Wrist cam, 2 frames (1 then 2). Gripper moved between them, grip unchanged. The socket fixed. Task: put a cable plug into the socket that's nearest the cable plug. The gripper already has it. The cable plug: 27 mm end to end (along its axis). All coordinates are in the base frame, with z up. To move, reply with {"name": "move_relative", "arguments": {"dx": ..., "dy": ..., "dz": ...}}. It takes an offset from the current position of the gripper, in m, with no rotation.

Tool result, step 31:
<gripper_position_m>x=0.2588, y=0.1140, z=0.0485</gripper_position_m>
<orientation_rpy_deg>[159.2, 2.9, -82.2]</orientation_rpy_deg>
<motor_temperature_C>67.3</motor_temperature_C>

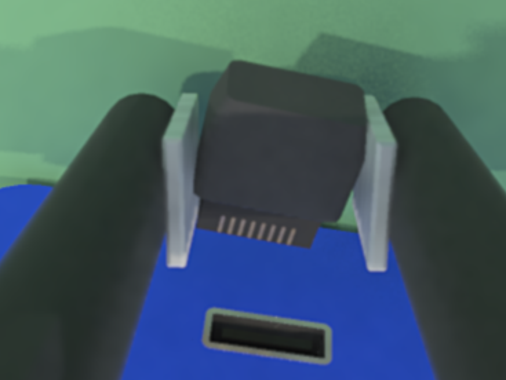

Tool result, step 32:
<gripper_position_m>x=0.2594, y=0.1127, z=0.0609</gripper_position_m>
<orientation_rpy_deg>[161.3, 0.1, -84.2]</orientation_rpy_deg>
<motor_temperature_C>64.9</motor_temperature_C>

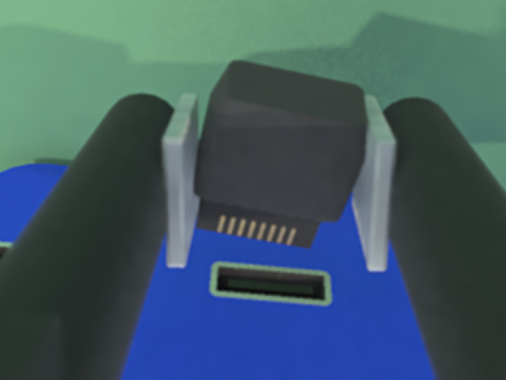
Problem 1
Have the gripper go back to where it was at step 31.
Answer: {"name": "move_relative", "arguments": {"dx": -0.0006, "dy": 0.0013, "dz": -0.0124}}
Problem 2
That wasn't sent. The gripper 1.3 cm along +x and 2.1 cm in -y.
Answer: {"name": "move_relative", "arguments": {"dx": 0.0130, "dy": -0.0210, "dz": 0.0000}}
